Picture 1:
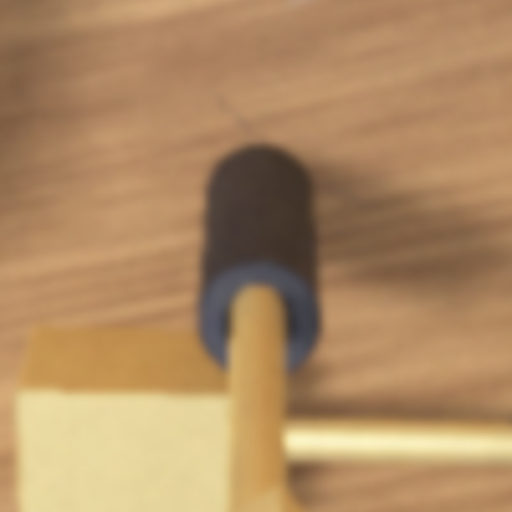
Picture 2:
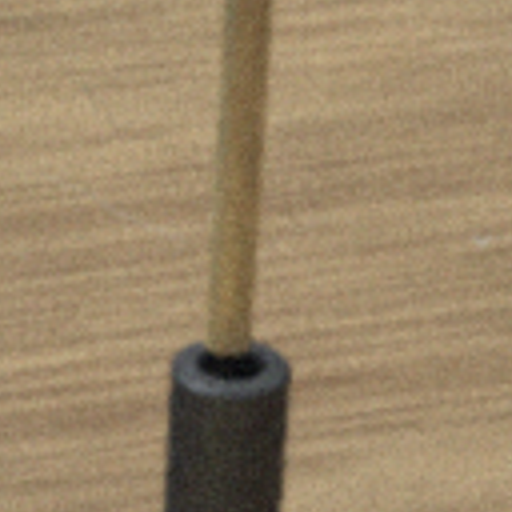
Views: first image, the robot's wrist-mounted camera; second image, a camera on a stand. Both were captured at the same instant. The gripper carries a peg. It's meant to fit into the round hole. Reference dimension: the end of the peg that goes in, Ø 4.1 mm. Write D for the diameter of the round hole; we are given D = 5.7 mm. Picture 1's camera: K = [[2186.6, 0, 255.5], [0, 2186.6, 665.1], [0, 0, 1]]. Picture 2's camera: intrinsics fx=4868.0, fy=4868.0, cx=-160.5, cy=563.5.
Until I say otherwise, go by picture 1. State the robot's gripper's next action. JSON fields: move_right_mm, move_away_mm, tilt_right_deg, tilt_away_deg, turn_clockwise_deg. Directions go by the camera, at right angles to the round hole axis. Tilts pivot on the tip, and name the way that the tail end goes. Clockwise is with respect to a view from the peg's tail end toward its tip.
{"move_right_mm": 0.2, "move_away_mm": 1.8, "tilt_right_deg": 0, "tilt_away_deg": -1, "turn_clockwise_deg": 0}
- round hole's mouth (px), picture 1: (259, 324)
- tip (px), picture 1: (257, 309)
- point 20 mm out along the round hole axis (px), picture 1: (259, 427)
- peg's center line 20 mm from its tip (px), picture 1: (257, 417)
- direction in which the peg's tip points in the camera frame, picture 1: [0.00, -0.54, 0.84]
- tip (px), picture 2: (227, 342)
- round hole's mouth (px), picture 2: (231, 363)
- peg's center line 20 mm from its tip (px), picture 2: (240, 137)
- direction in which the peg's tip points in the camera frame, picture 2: [-0.01, 0.84, 0.54]
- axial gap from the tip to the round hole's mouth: 1.1 mm
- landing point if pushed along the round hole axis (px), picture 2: (226, 353)
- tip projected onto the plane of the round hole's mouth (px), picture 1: (257, 304)
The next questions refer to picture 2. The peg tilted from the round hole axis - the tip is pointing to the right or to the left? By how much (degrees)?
0.1° left
